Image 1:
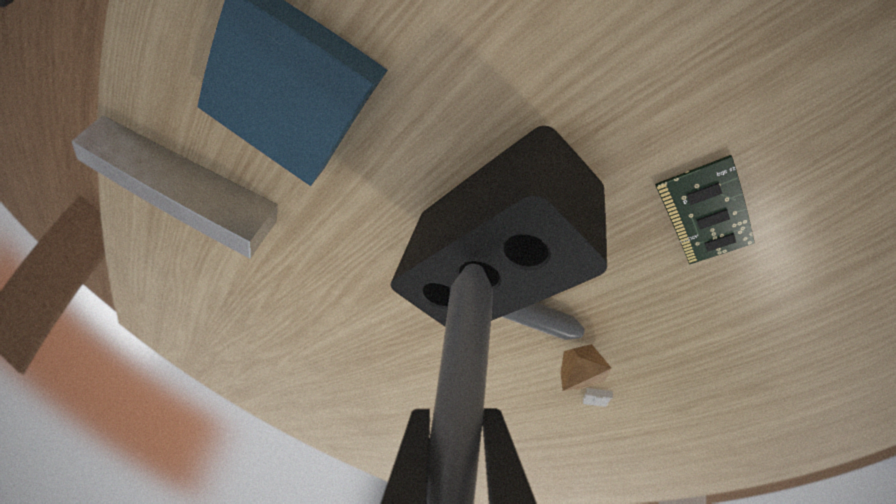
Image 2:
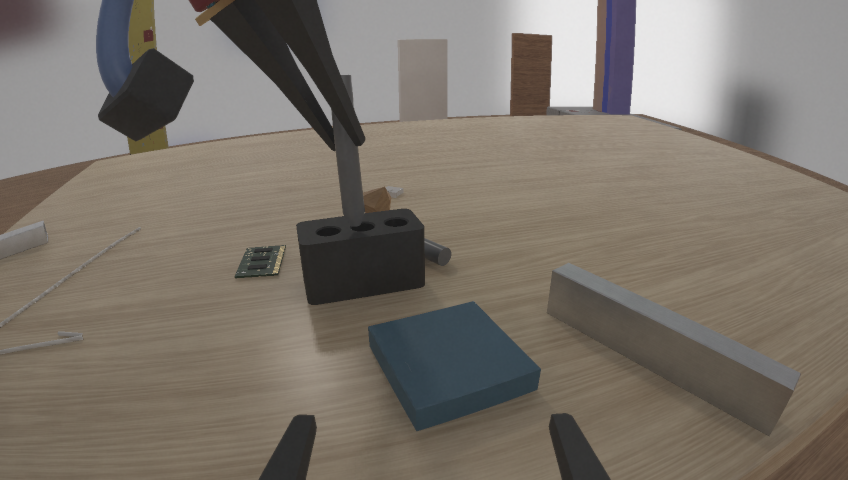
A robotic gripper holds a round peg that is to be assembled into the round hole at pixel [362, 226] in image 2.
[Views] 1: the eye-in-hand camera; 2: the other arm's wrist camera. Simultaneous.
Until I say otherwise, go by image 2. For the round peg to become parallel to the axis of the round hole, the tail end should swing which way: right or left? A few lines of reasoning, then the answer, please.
Tip at (355, 225)
50 mm back along its center line: (346, 142)
If it were straight, that would be at (350, 143)
The difference has a component of 4.1 px left
At about 1.74 px/mm, that's 4.1 / 1.74 = 2.4 mm
Its tail end leans asin(2.4 / 50) = 3° that way, so its tip points right
Final answer: right

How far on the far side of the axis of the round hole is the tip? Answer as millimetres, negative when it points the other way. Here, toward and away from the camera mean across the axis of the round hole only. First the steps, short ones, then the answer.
Image 2: tip at (355, 225), round hole at (362, 226)
Image 1: tip at (474, 269), round hole at (478, 277)
Let g be the gap along the axis, d the offset away from image 2's camera, and s the offset to the right in image 2
s ≈ -4.3 mm
In image 2 it looks 0.9 mm out along the axis: 0.92 g + 0.38 d = 0.9
In image 1 it looks -2.0 mm across the axis (right is positive): 0.72 d - 0.69 s = -2.0
Solving: g = 3.8 mm, d = -6.9 mm
Final answer: -6.9

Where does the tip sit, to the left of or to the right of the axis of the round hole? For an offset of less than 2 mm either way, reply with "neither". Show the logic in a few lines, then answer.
Tip at (355, 225), round hole at (362, 226)
Gap along the axis ≈ 3.8 mm
Pushed straight in, it lands at (355, 231)
Its miss has a component of 7.0 px left
Scale that way ≈ 1.63 px/mm
Offset = 7.0 / 1.63 = 4.3 mm
Final answer: left

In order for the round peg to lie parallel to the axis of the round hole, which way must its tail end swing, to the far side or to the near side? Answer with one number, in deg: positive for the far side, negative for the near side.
-8
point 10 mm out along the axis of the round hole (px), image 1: (472, 299)
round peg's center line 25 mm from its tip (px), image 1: (466, 339)
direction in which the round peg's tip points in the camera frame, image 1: [0.12, -0.79, 0.61]
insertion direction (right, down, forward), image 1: [0.25, -0.71, 0.65]
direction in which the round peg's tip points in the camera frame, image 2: [0.08, 0.96, 0.28]
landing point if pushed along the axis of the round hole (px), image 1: (476, 261)

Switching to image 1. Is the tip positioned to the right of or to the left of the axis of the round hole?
left

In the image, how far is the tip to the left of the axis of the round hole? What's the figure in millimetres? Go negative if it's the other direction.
2.1

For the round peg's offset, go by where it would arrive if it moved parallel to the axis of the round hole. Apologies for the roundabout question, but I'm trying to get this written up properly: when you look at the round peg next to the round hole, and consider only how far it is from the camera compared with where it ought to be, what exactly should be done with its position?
Move it farther from the camera

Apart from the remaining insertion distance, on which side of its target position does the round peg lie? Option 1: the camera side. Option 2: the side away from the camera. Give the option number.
1
